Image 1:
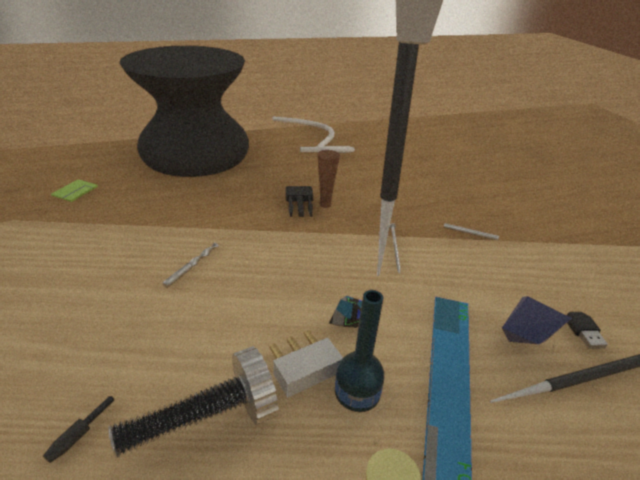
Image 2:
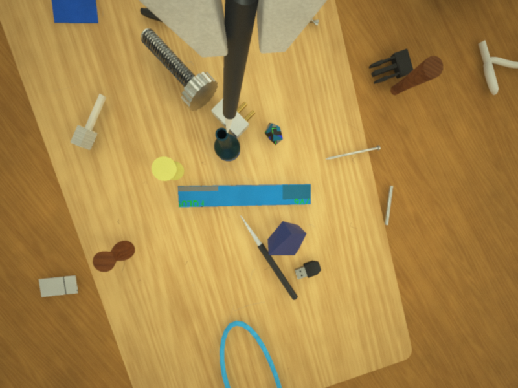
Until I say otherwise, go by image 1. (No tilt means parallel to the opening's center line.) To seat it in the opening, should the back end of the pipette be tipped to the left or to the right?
right

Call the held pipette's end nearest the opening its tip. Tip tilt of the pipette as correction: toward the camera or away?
As correction, the tip should be tilted 5.6° away from the camera.

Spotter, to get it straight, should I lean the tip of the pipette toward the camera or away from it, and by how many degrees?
Away from the camera, 5.6°

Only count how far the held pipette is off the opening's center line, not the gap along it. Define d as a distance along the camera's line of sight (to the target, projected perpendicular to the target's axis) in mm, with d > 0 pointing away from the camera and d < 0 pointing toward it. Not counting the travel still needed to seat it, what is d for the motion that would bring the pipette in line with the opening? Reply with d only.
-5

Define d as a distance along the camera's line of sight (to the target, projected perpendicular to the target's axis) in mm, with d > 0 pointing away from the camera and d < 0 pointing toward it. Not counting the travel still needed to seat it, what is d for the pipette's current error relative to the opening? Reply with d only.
5
